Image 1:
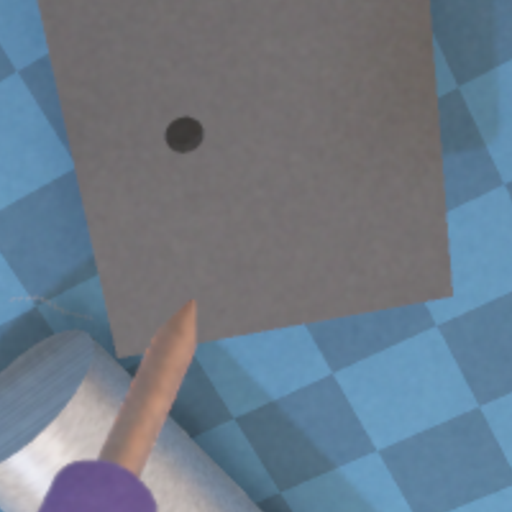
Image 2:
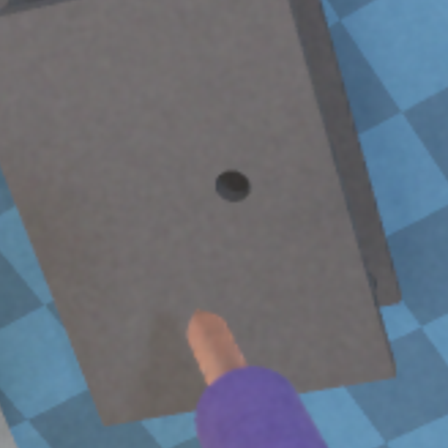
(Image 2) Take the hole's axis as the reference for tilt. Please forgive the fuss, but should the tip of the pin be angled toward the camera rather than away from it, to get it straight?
Yes

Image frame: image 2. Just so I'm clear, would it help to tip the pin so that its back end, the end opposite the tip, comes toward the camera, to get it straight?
No

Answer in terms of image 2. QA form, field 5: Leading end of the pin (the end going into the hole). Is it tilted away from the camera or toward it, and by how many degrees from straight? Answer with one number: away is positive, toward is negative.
17°

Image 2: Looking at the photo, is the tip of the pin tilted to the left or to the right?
To the left.

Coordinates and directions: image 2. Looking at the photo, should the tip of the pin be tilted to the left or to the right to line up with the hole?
To the right.

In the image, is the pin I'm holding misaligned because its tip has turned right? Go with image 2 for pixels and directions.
No

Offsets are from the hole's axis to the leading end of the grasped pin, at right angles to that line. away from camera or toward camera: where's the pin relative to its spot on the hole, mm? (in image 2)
toward camera, 4.0 mm

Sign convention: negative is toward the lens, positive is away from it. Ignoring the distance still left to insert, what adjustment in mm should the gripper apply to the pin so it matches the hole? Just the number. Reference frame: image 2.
4.0
